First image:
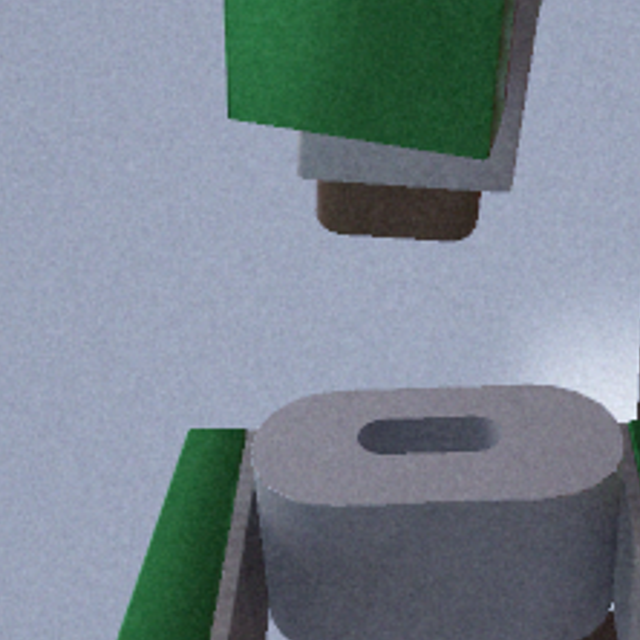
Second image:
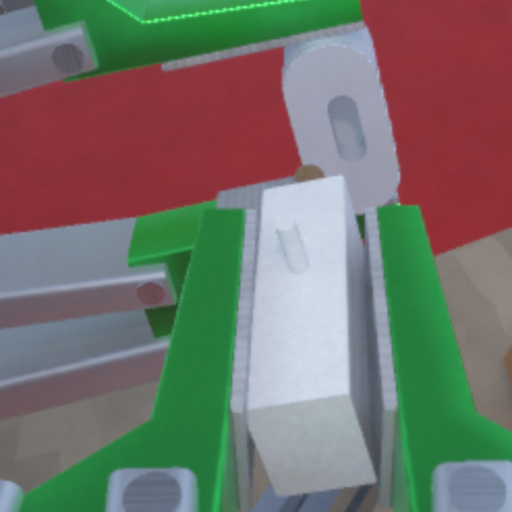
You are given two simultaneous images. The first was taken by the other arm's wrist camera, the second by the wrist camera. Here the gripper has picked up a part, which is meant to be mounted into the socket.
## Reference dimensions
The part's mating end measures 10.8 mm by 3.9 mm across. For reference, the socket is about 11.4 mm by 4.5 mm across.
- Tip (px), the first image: [395, 223]
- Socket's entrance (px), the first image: [430, 434]
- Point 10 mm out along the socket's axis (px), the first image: [427, 328]
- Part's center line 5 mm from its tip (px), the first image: [402, 156]
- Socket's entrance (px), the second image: [347, 129]
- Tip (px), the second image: [315, 195]
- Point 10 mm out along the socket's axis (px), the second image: [350, 160]
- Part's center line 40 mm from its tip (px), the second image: [311, 445]
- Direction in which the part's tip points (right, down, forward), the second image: [-0.01, -0.56, 0.83]
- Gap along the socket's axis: 21.5 mm
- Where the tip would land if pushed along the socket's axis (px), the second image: [313, 124]
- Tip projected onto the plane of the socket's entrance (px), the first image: [405, 474]
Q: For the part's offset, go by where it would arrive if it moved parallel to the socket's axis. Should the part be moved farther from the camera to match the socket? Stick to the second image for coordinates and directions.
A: Yes
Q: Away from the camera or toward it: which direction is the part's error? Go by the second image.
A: Toward the camera.
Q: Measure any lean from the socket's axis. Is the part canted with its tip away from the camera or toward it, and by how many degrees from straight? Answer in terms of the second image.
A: Tip toward the camera, 7°
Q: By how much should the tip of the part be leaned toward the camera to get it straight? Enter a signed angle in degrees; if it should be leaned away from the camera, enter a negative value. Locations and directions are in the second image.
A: -7°
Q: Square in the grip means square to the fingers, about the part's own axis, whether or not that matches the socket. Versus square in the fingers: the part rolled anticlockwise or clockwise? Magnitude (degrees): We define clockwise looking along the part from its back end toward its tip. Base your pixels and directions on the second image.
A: Anticlockwise, 13°
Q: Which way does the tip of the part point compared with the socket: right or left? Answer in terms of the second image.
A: Right
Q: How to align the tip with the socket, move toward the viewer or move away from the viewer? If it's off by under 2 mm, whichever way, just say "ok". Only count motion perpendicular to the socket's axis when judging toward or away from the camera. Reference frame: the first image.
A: Away
